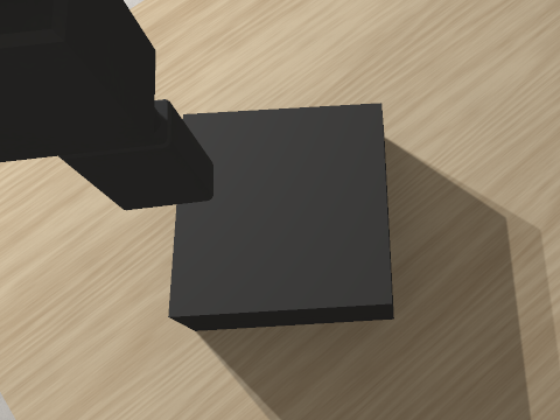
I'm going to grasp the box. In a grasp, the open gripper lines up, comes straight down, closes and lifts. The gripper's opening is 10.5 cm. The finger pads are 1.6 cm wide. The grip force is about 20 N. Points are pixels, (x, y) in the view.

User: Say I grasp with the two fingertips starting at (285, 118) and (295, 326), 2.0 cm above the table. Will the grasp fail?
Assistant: No.
